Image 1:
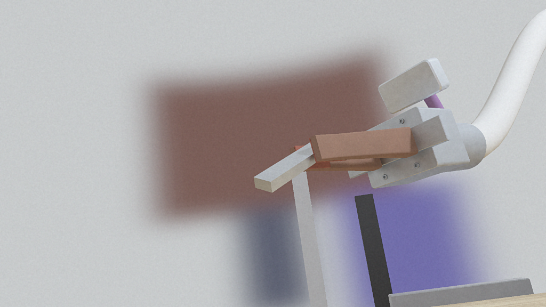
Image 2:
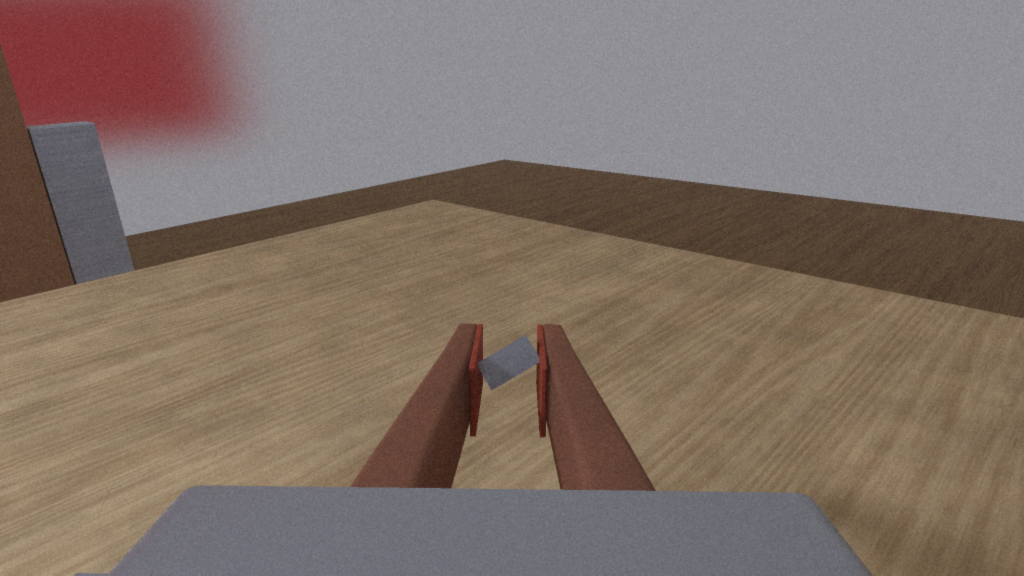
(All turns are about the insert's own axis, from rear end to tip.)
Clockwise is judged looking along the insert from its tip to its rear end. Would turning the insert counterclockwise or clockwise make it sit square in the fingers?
Counterclockwise

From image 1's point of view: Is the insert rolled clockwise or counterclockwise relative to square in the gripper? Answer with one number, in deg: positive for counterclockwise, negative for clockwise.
-31.1

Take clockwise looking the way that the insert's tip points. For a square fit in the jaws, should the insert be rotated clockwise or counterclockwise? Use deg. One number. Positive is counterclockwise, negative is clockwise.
-31.1

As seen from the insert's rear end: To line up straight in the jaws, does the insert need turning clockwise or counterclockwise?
Clockwise
